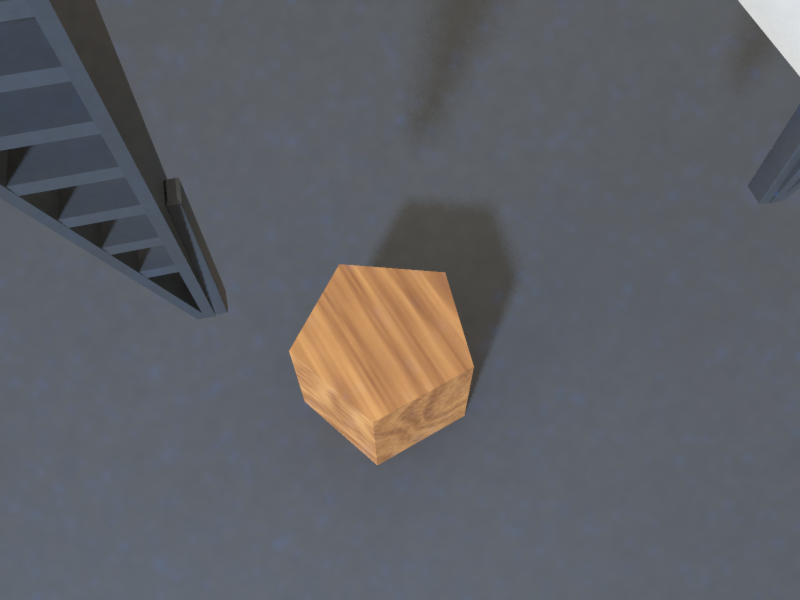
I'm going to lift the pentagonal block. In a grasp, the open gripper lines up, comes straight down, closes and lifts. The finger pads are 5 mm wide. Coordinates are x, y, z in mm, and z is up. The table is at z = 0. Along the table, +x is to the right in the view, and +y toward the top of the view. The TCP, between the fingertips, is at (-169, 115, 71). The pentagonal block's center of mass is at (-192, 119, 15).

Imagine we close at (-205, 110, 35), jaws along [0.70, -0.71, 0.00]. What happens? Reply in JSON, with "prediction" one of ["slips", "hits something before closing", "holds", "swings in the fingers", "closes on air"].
{"prediction": "closes on air"}
